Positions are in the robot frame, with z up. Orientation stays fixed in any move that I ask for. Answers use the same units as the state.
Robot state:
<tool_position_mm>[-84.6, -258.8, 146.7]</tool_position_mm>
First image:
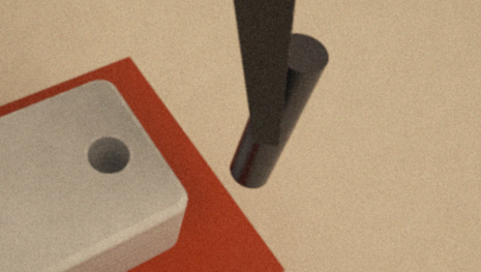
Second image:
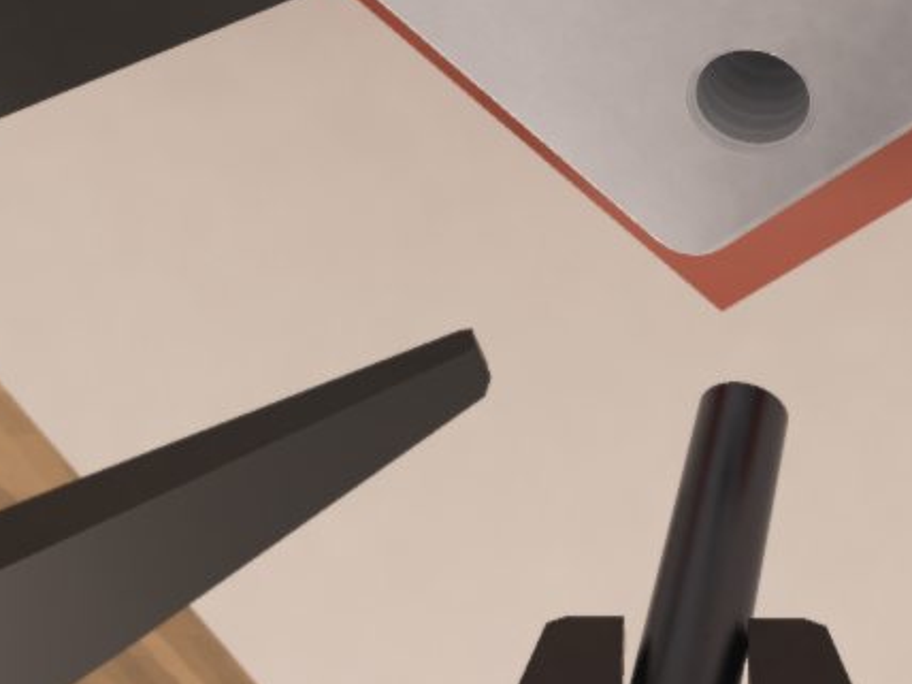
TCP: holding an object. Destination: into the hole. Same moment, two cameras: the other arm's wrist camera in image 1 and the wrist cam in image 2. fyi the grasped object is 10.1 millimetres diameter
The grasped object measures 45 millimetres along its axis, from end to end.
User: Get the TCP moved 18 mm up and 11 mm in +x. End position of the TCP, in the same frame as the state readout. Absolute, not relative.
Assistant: [-73.6, -258.8, 164.7]
